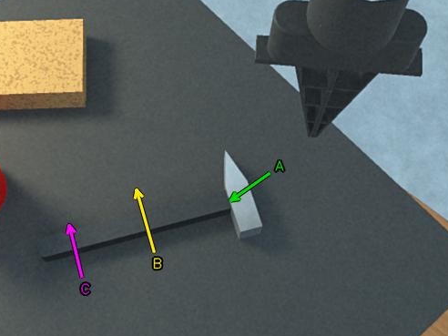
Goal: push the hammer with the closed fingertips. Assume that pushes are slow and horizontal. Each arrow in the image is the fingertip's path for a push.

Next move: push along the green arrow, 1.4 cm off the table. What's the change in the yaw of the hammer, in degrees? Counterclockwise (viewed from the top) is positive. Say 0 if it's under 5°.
0

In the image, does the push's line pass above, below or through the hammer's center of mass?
Through it

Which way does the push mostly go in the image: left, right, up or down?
left
